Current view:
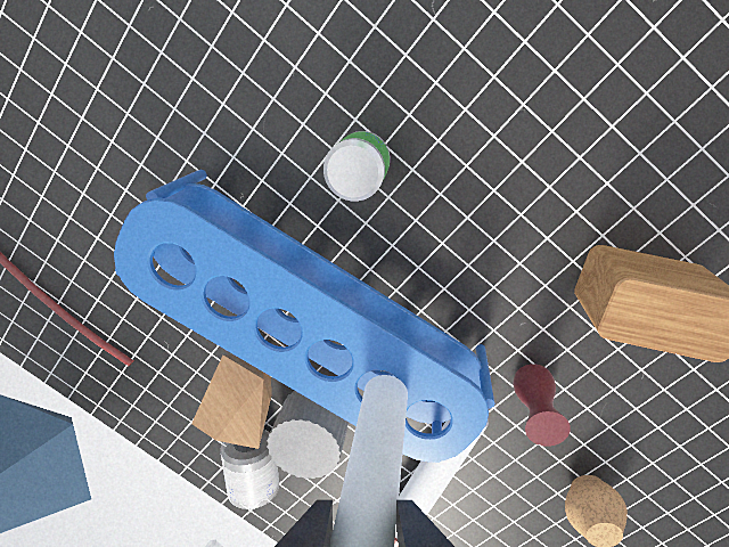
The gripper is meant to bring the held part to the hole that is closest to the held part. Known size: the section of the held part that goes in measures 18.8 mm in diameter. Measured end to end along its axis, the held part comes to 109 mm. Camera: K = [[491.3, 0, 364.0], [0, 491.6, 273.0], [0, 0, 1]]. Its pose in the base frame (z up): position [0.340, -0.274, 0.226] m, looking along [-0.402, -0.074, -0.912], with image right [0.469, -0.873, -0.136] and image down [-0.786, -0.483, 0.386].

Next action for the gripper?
Shift the held part 3.1 mm left and 0.9 mm farther from the camera. Then push it straight in.
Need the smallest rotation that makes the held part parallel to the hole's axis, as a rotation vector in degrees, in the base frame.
[0, 0, 0]
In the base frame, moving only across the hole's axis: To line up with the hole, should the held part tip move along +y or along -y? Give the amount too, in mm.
+y, 2.6 mm
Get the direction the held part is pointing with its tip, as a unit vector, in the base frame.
[0.00, 0.00, -1.00]
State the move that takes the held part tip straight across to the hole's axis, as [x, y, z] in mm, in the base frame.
[-2.0, 2.6, 0.0]
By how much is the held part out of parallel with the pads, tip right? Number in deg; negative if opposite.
8
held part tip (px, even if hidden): (386, 391)
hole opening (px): (379, 390)
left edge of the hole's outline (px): (356, 386)
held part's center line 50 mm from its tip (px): (372, 480)
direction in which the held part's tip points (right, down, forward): [0.14, -0.39, 0.91]
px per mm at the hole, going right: 2.3
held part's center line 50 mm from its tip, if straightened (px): (372, 480)
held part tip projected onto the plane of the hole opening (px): (386, 390)
